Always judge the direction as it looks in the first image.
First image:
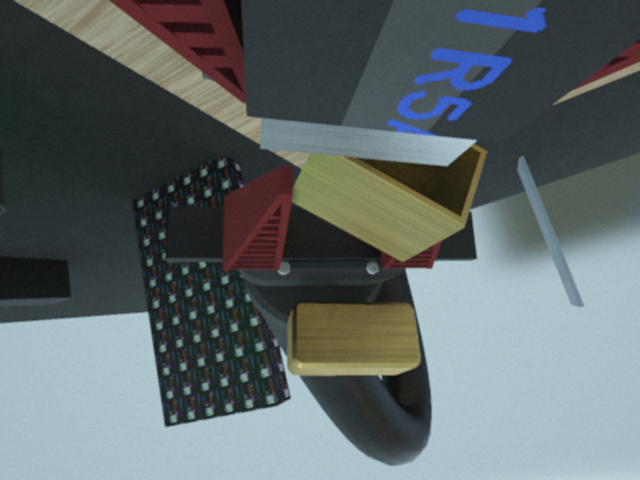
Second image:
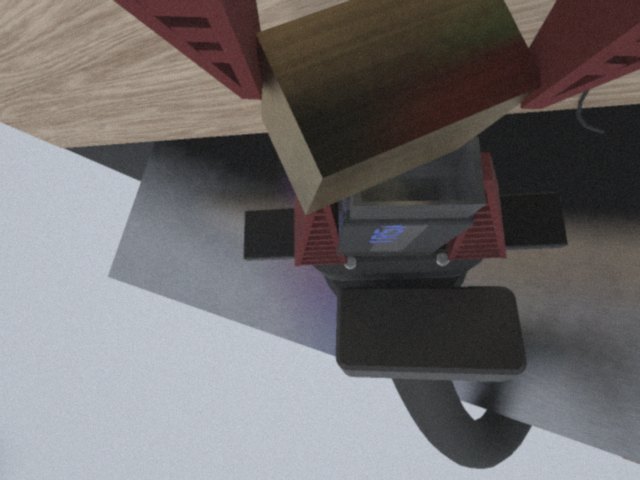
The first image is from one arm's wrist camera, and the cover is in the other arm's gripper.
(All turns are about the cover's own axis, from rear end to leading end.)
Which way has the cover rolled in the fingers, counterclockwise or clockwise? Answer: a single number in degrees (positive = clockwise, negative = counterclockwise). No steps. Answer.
27.0
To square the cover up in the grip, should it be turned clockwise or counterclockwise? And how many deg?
counterclockwise, 27.0°
